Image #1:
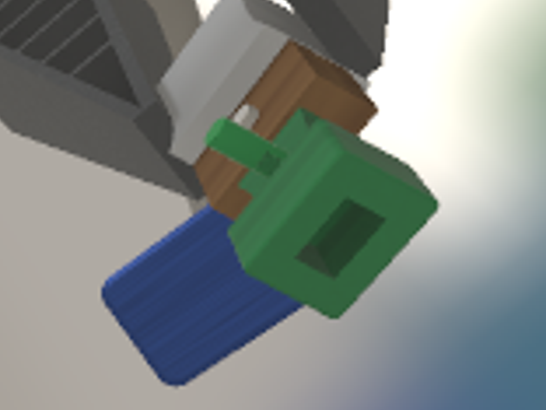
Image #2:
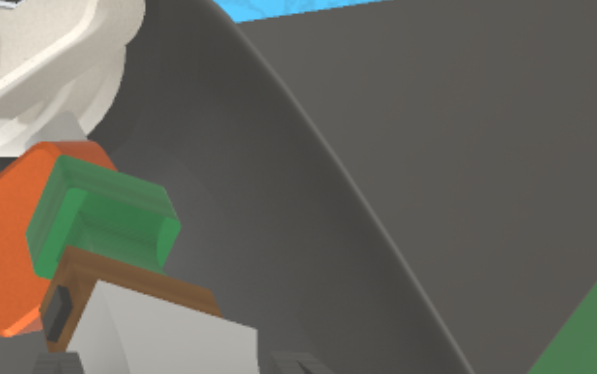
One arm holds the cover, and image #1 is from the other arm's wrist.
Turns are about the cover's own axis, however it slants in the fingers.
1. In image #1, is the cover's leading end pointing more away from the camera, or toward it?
Toward

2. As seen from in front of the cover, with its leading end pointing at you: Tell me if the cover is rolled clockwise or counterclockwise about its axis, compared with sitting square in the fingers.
Counterclockwise
